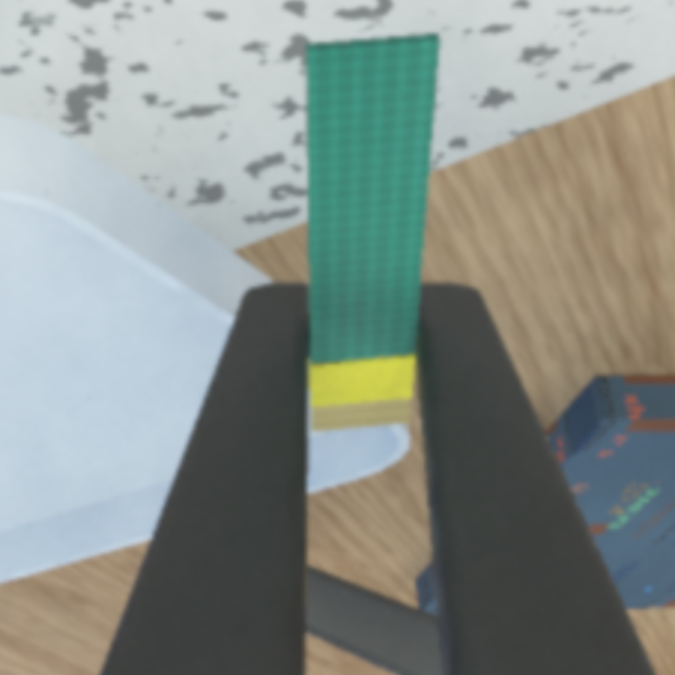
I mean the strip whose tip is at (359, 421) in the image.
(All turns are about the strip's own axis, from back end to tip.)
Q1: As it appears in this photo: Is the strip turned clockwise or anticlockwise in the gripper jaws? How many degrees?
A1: 6° anticlockwise
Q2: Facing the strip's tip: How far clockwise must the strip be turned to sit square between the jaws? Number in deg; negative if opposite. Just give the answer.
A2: -6
